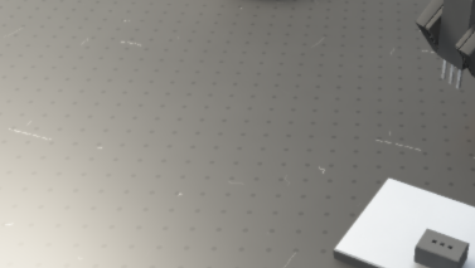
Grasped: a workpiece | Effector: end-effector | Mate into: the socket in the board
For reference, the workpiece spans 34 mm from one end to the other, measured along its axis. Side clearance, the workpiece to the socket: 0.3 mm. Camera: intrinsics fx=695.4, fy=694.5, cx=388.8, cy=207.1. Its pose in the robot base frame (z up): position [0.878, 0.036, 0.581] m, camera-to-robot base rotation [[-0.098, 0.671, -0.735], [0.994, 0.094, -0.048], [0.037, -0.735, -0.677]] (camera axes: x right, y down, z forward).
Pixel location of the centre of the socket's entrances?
(442, 244)

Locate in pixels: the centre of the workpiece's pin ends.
(450, 83)

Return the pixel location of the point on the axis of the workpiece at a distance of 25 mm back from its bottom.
(460, 15)

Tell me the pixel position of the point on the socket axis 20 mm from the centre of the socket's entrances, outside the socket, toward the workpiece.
(447, 208)

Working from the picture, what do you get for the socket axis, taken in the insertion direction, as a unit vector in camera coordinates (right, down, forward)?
[-0.04, 0.74, 0.68]

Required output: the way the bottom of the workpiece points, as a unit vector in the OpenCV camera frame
[-0.06, 0.71, 0.70]

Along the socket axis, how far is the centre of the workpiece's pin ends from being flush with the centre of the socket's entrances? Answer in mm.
78.0 mm

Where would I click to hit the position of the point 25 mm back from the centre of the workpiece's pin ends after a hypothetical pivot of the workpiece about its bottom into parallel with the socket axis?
(458, 13)

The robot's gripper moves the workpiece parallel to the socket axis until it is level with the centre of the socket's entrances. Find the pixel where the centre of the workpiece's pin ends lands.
(432, 245)

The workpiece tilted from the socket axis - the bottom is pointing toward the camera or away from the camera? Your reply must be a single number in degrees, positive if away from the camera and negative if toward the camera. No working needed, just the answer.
2.1

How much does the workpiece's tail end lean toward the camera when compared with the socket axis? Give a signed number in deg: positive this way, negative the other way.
2.1

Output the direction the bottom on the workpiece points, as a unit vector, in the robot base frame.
[-0.04, -0.02, -1.00]

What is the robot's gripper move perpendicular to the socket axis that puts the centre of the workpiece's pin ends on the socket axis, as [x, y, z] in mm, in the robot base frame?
[-1.5, 4.1, 0.0]

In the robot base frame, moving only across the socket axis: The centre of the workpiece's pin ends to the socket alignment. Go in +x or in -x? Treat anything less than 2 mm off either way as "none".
none

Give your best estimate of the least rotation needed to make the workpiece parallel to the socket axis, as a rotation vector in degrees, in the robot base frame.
[1, -2, 0]

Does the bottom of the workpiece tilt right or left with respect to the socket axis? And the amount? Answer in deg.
left, 1.4°

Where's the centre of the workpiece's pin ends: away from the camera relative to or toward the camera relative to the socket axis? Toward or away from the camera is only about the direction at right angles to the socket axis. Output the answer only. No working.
toward

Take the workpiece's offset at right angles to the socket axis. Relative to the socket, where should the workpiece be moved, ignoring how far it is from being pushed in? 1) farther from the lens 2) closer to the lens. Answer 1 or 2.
1

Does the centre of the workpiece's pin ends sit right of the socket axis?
no

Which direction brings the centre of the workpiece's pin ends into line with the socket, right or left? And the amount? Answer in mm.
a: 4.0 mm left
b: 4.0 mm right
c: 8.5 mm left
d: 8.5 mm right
b

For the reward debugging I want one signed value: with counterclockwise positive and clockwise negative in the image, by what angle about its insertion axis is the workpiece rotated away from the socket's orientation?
-23.3°

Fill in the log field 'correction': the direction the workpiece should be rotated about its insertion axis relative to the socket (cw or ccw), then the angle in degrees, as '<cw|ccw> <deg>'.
ccw 23.3
